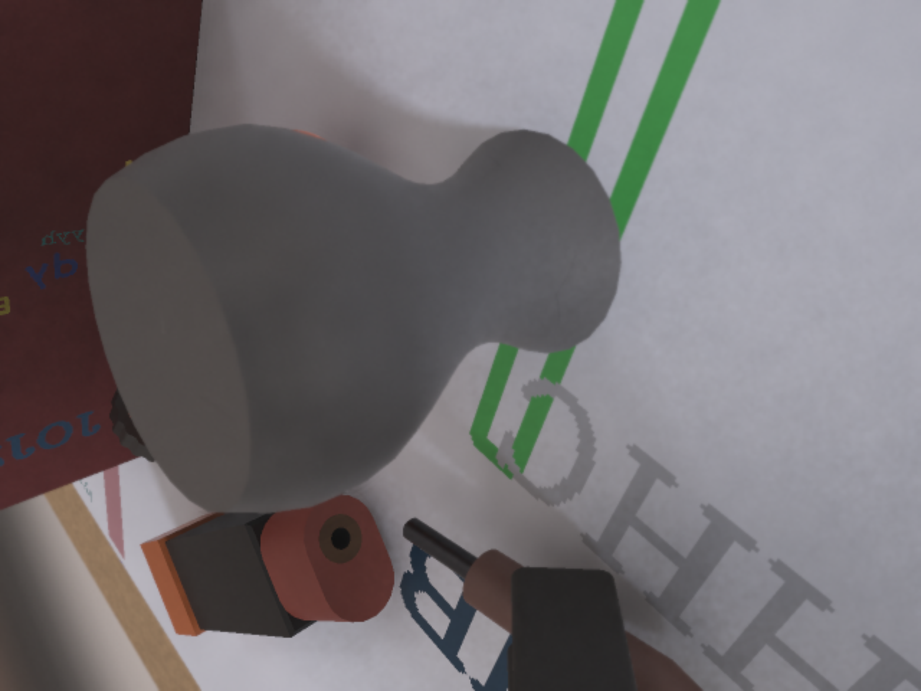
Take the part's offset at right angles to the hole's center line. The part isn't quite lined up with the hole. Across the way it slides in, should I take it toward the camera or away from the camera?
toward
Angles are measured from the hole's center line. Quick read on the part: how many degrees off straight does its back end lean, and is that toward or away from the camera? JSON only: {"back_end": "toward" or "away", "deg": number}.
{"back_end": "away", "deg": 12}
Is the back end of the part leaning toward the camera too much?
No
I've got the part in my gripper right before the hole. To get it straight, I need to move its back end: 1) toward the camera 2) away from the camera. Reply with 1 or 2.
1
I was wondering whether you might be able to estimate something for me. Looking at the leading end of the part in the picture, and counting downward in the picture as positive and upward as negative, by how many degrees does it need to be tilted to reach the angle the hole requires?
+32°
